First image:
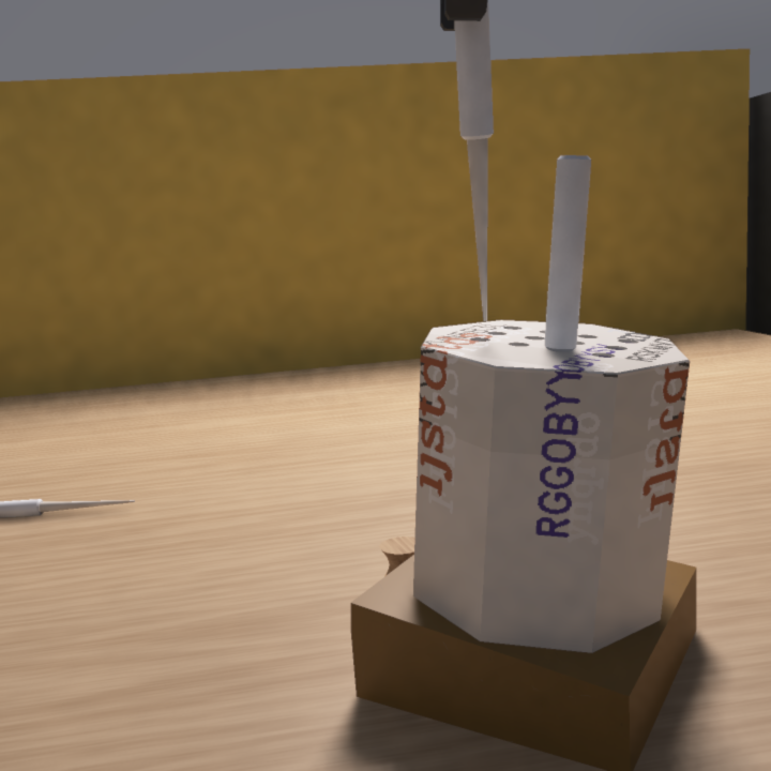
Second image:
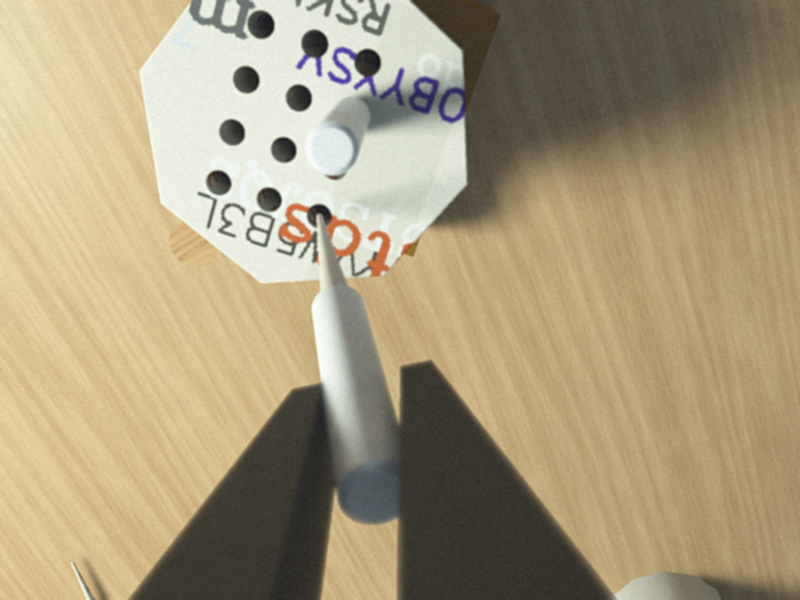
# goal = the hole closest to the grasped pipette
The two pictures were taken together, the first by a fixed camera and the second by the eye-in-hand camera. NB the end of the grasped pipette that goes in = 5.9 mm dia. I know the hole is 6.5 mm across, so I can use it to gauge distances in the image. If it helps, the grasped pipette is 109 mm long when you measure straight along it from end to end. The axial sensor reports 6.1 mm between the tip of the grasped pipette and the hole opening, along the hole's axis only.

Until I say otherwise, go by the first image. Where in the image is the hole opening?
(479, 339)
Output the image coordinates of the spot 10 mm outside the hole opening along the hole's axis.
(481, 307)
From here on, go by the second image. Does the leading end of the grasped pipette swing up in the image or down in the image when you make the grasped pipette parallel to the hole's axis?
down
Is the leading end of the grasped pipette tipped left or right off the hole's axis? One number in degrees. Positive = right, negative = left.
-9
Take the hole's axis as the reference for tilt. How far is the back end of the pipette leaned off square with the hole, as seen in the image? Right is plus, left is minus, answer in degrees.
9°
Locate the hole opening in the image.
(319, 216)
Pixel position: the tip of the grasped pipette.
(319, 216)
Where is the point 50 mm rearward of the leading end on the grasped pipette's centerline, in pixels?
(336, 297)
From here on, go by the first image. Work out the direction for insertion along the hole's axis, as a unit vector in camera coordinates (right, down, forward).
[-0.02, 0.97, 0.24]
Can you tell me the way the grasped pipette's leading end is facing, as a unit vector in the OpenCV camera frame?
[0.09, 0.92, 0.37]
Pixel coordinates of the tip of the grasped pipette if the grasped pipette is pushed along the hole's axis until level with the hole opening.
(484, 340)
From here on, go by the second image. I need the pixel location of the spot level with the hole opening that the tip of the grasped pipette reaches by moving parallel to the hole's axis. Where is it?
(321, 210)
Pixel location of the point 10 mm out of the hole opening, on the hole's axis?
(315, 225)
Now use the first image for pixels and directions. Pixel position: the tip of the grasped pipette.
(485, 320)
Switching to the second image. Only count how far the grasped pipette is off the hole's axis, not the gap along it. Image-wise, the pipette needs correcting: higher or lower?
Lower
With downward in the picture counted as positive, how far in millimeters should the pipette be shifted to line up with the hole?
+1.5 mm
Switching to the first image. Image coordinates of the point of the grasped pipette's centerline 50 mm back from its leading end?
(477, 153)
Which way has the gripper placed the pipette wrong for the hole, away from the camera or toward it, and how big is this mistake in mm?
Toward the camera, 0.8 mm.
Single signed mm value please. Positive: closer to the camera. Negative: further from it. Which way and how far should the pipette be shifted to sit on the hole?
-0.8
